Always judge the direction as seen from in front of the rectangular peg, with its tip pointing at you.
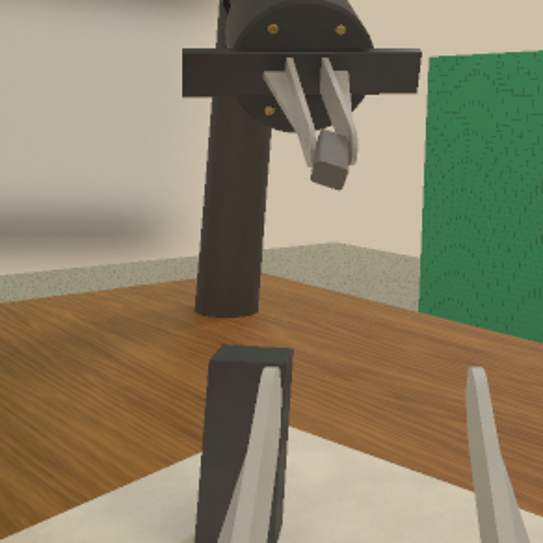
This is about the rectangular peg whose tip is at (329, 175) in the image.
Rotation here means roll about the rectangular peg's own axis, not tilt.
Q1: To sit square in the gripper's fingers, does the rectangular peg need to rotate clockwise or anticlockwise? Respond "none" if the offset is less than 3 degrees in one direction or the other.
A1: Anticlockwise
